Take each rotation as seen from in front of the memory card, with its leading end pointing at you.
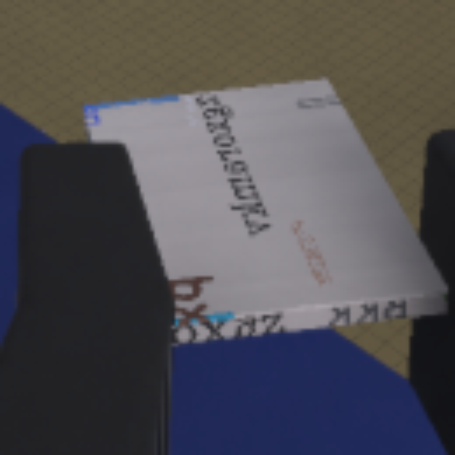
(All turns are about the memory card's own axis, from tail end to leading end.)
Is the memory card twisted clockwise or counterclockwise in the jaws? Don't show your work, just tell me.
Clockwise
